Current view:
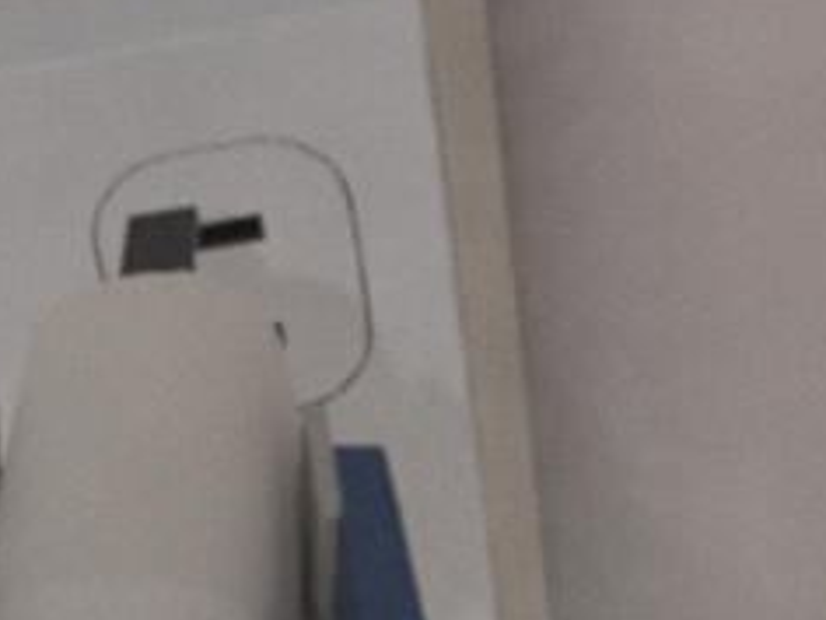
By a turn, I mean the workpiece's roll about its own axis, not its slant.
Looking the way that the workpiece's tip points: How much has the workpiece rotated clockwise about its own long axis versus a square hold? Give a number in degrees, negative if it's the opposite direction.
-13

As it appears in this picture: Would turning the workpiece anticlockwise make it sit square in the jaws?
No

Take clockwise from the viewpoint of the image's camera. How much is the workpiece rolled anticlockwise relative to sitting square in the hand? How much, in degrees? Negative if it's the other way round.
13
